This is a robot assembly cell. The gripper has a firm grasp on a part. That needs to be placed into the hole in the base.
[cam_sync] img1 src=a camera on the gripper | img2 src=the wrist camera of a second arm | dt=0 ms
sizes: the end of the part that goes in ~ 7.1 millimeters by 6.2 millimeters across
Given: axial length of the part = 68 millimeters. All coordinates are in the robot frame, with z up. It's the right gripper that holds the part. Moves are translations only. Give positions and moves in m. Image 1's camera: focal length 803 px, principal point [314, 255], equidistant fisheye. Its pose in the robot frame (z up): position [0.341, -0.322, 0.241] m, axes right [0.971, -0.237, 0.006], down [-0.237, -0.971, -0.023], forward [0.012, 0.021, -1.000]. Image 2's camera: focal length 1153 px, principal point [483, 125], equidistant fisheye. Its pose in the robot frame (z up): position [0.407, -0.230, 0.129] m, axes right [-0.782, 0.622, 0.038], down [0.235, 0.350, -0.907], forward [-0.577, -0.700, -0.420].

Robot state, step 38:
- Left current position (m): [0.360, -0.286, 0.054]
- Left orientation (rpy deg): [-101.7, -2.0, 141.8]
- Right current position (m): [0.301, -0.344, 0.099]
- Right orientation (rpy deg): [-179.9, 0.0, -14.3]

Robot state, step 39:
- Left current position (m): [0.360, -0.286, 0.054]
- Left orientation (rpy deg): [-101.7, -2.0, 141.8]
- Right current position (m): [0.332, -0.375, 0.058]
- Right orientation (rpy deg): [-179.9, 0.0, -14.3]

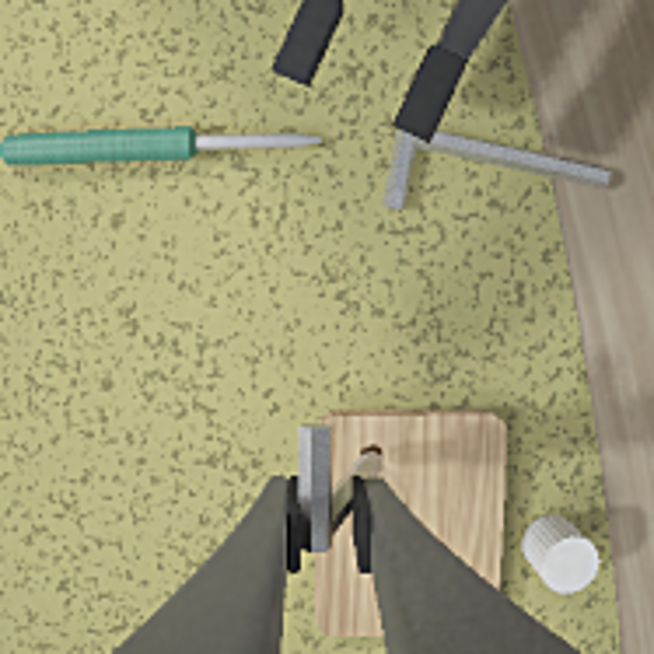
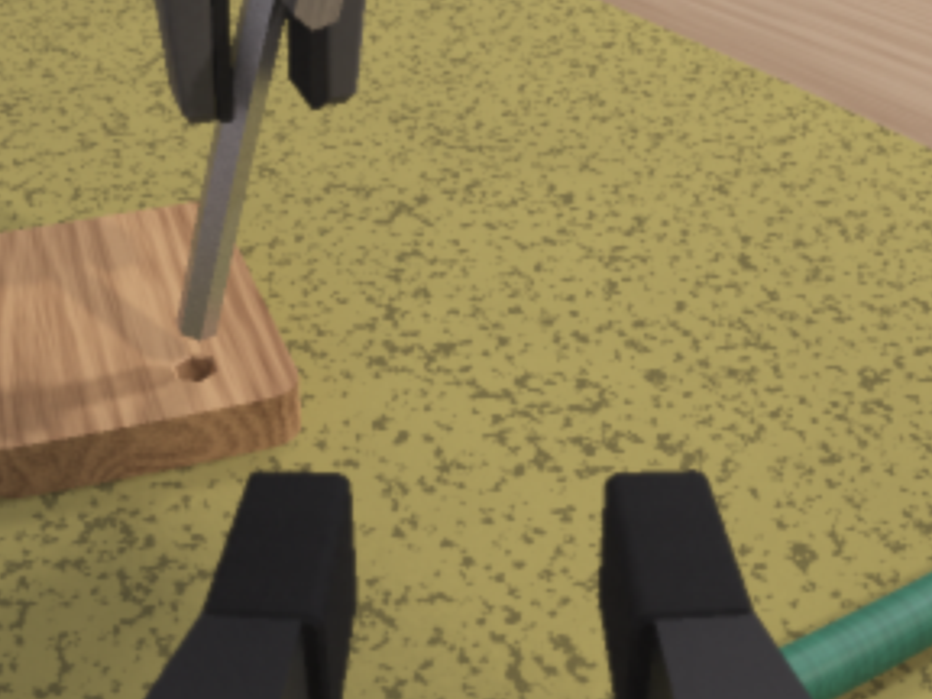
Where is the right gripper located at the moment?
[0.332, -0.375, 0.058]
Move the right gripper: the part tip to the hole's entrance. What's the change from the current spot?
[0.001, 0.000, -0.007]
